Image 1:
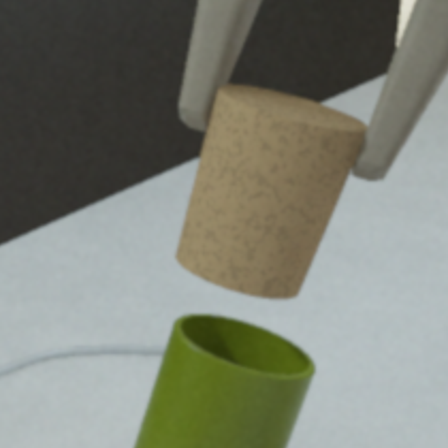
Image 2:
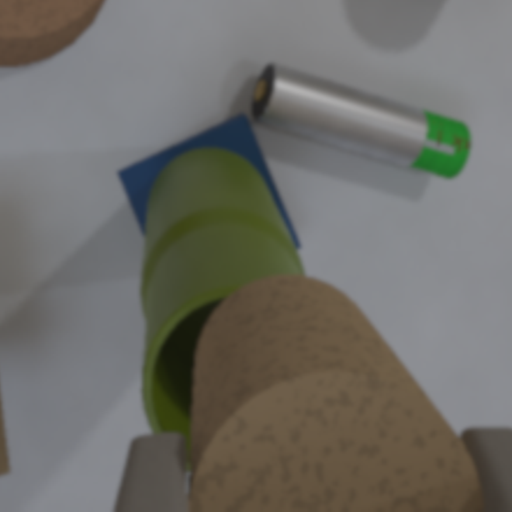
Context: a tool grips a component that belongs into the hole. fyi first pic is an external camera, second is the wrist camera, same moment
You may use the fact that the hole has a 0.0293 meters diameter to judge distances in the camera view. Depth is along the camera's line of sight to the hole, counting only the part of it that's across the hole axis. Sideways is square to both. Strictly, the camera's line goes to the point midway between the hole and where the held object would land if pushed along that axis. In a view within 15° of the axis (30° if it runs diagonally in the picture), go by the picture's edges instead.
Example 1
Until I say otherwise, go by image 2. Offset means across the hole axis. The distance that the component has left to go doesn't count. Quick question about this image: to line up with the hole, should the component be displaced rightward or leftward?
It should be displaced leftward.
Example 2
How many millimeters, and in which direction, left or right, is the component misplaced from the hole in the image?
8 mm, right
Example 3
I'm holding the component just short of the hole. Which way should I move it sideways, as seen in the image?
Left.
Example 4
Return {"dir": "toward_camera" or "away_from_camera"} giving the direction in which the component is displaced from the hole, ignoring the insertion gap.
{"dir": "toward_camera"}
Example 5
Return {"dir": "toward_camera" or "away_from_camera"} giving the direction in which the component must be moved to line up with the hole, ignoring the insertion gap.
{"dir": "away_from_camera"}
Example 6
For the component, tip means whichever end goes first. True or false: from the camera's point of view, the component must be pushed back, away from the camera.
True
